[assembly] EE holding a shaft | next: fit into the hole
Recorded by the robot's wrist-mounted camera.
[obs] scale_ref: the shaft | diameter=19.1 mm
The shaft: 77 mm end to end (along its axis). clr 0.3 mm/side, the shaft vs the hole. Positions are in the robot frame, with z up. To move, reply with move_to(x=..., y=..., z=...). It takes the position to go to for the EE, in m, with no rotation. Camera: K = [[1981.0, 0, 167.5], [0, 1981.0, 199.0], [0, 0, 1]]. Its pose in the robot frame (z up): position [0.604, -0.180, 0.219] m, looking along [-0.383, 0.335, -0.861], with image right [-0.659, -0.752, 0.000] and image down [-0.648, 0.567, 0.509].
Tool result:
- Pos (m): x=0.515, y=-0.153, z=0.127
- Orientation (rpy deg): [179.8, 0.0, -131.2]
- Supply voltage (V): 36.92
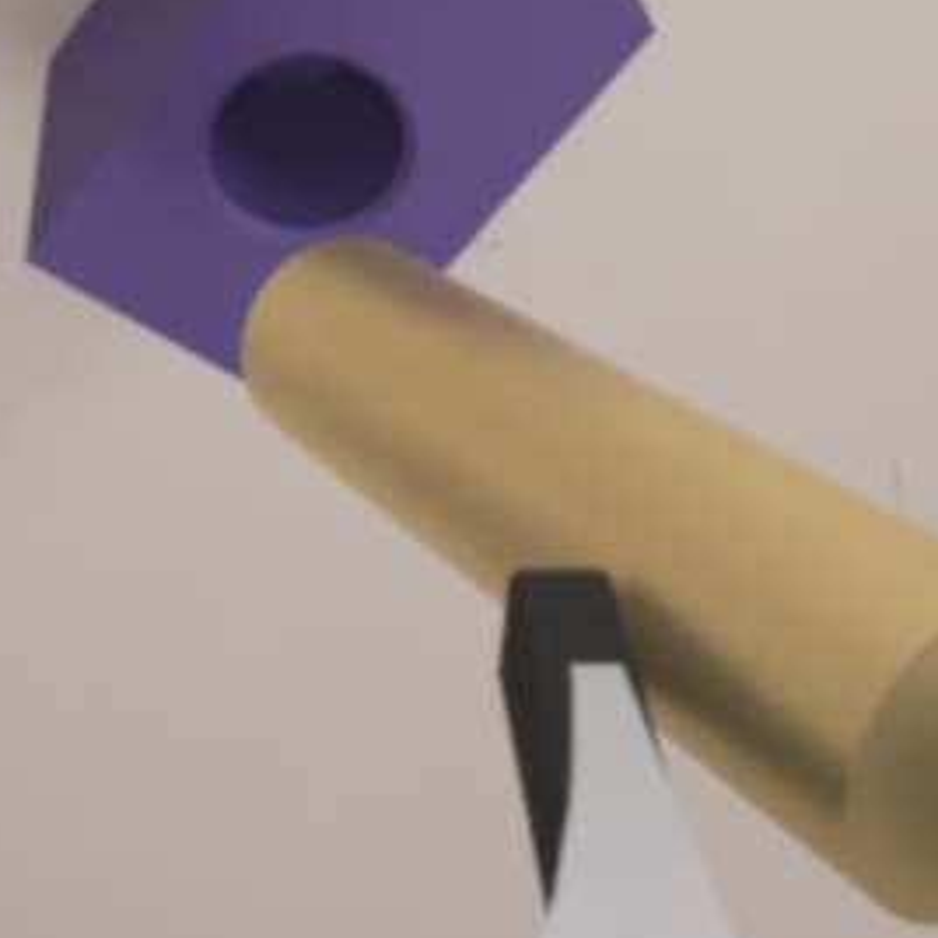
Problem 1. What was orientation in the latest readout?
[179.8, 0.0, -131.2]
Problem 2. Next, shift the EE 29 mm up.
move_to(x=0.515, y=-0.153, z=0.156)
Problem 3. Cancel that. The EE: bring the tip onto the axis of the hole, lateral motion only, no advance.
move_to(x=0.518, y=-0.154, z=0.127)
